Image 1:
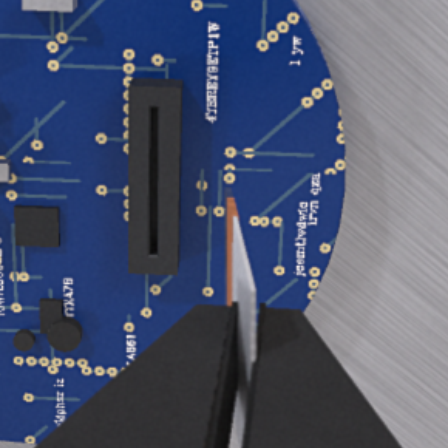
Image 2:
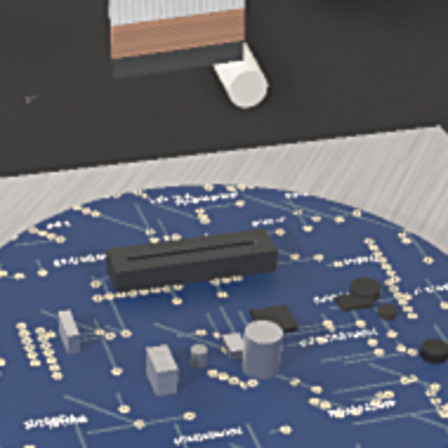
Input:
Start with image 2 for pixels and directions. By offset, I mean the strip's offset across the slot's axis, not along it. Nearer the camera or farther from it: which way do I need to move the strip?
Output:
Nearer the camera.
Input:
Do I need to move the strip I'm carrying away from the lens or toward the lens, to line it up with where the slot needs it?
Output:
I need to move it toward the lens.
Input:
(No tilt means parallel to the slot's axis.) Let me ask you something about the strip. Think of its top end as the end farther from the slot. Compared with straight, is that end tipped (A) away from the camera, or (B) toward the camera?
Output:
A
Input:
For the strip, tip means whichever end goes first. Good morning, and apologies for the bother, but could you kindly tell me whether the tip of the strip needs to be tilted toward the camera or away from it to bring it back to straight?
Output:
Away
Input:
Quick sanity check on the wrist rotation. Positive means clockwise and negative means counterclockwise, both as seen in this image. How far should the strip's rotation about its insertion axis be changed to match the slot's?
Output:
2°
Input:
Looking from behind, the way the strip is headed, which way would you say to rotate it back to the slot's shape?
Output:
Clockwise.
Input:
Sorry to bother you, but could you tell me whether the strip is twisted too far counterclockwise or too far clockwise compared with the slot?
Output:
Counterclockwise
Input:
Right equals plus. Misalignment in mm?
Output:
-3.9 mm
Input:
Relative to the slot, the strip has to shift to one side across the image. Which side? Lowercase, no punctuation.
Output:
right
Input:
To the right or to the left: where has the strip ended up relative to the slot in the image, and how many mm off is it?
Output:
To the left, 3.9 mm
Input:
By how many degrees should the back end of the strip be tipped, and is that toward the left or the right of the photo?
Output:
3°, toward the right.
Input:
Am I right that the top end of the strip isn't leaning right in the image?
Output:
Yes
